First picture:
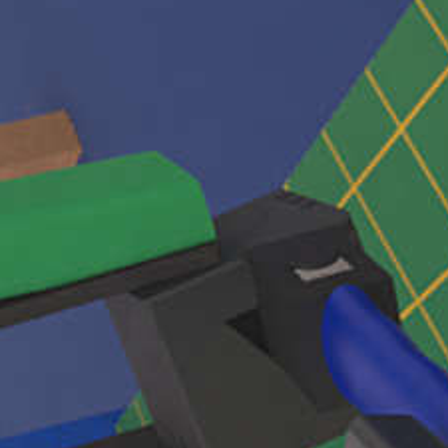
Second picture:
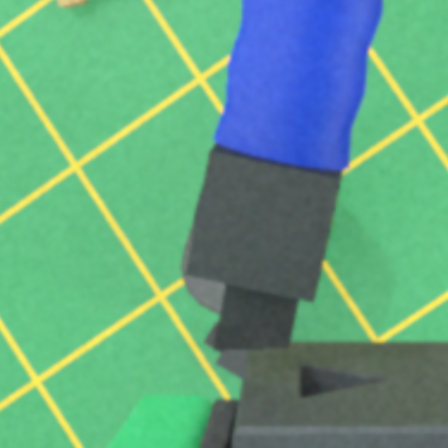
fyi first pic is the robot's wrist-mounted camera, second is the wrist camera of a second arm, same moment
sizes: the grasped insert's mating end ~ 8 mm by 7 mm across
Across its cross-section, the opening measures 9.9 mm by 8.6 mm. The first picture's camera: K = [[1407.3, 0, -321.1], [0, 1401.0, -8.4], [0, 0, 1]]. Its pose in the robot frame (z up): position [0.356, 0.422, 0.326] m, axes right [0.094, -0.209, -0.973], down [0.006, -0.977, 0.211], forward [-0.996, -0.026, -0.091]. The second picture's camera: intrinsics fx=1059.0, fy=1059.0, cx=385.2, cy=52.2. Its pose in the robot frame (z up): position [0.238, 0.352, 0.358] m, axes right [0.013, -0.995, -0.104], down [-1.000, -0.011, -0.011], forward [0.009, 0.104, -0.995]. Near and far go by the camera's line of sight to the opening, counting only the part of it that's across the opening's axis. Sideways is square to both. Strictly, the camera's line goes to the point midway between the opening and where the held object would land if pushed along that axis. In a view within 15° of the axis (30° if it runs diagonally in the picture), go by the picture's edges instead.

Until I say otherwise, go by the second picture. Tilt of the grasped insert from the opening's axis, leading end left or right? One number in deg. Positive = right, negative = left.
-10
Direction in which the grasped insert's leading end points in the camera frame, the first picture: [0.00, -0.25, 0.97]
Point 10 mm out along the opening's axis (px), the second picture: (332, 277)
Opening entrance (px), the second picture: (330, 379)
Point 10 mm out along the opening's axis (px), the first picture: (322, 352)
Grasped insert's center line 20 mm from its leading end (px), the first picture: (359, 350)
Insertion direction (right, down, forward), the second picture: [-0.02, 1.00, 0.02]
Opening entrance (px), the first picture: (275, 327)
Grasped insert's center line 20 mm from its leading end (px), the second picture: (282, 145)
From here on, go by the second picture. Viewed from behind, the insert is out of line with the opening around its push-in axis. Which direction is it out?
Clockwise
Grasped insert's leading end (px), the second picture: (242, 338)
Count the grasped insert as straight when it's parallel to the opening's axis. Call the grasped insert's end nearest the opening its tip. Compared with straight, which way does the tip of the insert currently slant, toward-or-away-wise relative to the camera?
Away from the camera
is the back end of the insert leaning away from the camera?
no
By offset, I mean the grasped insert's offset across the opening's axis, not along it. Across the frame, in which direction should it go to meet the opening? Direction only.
right
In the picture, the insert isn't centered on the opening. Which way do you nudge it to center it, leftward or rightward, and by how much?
Rightward, 8.6 mm
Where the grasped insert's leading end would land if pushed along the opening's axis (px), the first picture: (257, 252)
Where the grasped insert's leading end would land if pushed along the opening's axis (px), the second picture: (242, 375)
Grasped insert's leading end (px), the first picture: (273, 259)
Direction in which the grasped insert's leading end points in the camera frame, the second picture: [-0.21, 0.97, 0.15]
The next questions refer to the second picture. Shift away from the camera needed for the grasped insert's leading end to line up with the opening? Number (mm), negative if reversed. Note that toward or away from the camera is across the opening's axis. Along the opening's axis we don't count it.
-1.3
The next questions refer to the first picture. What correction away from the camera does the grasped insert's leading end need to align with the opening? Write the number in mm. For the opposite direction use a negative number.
5.7
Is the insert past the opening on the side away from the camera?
No
